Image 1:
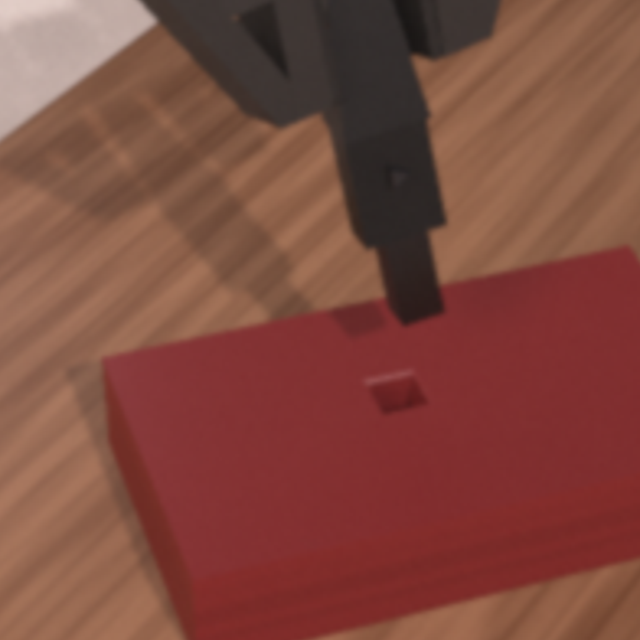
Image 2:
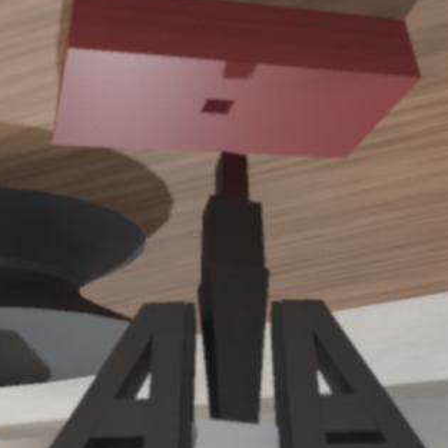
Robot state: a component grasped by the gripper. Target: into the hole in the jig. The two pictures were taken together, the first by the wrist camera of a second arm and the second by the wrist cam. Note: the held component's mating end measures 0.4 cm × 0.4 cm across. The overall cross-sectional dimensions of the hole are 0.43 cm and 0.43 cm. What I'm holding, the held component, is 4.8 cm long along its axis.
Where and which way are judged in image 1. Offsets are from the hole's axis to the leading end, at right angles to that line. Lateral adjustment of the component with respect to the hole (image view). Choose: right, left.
Left
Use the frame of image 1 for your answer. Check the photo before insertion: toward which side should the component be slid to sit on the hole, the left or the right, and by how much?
The left, 1 mm
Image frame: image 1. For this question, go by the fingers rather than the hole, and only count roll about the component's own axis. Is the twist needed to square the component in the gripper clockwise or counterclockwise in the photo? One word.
counterclockwise
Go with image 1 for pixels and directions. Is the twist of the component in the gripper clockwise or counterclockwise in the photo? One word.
clockwise
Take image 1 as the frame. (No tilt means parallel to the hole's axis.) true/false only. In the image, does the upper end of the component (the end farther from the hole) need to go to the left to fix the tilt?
false
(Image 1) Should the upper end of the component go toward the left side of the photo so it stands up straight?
No
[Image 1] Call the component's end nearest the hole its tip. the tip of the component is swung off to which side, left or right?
right
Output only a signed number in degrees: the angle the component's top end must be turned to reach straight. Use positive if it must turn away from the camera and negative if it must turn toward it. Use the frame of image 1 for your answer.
-12
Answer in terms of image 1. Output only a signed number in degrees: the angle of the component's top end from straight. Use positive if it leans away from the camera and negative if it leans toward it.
12
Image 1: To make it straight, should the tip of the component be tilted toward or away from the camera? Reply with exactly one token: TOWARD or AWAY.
AWAY
